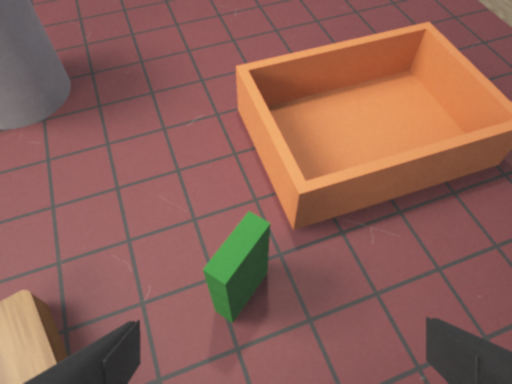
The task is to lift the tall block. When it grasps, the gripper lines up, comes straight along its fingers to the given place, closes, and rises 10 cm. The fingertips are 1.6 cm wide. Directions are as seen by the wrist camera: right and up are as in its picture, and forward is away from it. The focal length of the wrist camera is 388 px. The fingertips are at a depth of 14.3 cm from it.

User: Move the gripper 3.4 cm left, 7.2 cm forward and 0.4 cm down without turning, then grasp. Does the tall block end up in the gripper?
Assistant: No.

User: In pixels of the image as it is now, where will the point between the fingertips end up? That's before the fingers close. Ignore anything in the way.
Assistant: (212, 298)

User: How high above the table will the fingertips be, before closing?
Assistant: 3.5 cm

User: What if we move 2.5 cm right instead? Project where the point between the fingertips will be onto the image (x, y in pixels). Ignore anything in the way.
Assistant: (349, 340)

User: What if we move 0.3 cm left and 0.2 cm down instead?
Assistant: (276, 346)
